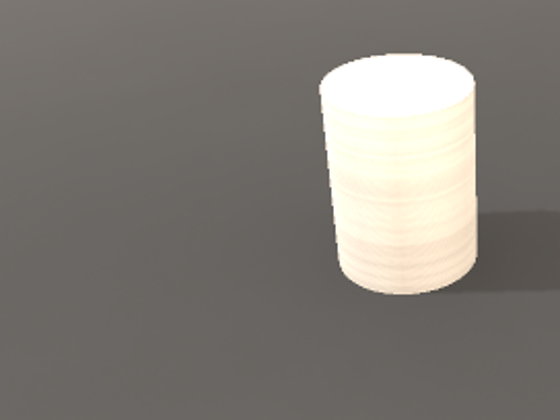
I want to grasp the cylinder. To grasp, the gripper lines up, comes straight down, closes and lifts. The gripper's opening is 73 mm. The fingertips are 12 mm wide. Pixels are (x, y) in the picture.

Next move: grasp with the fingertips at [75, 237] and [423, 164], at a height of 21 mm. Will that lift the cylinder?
No.
